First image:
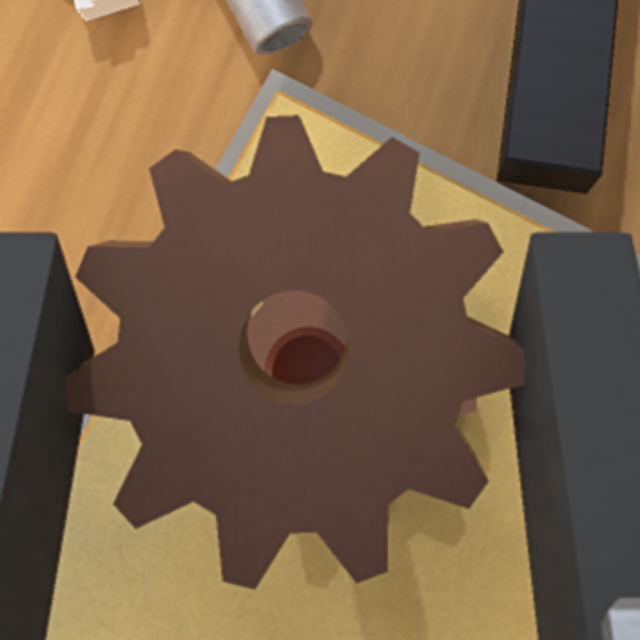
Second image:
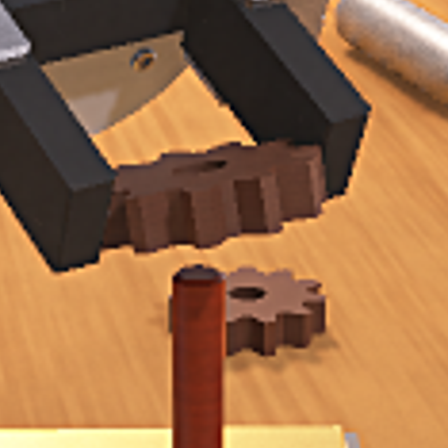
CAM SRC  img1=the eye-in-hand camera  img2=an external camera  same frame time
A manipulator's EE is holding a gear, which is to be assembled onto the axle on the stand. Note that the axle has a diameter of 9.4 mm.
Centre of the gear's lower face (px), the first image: (297,332)
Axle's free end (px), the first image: (306,371)
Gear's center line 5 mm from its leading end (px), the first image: (295,339)
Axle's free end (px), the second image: (198,272)
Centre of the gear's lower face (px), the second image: (208,222)
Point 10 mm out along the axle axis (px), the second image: (198,218)
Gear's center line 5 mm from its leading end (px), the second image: (203,193)
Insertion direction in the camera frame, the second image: [0.04, 0.91, 0.41]
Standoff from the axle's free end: 10.4 mm
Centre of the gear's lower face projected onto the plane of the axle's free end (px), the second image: (208,278)
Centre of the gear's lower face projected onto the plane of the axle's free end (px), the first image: (307,338)

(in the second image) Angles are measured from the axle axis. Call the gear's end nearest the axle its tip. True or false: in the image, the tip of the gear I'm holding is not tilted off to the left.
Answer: True

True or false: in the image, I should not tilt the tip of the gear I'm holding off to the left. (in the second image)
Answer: False

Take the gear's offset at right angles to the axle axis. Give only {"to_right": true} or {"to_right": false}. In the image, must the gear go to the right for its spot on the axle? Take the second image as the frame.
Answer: {"to_right": false}

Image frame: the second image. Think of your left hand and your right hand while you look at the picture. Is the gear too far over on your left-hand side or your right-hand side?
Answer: It's too far over on the right-hand side.

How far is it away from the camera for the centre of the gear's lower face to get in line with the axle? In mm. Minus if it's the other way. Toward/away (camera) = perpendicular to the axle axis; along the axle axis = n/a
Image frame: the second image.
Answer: 2.9

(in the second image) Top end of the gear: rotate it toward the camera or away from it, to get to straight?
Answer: Toward

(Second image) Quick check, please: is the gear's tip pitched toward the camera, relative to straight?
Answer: Yes
